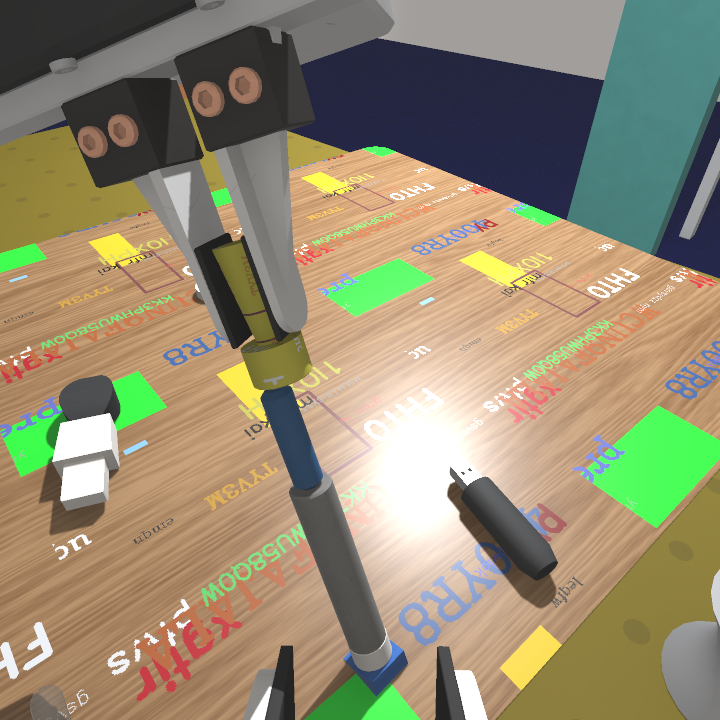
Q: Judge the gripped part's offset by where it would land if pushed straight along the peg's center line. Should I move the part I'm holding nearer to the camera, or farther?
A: I should move it farther.
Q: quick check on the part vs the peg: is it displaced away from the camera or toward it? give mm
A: toward the camera, 6.4 mm
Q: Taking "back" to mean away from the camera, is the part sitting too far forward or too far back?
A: too far forward
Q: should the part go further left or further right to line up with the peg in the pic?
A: further left
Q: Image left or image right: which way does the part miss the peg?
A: Image right
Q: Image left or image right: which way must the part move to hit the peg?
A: Image left
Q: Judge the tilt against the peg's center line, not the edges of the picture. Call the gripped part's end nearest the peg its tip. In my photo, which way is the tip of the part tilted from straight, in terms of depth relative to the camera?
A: Toward the camera
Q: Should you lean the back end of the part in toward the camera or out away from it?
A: toward
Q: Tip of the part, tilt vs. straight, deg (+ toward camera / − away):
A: 2.6°
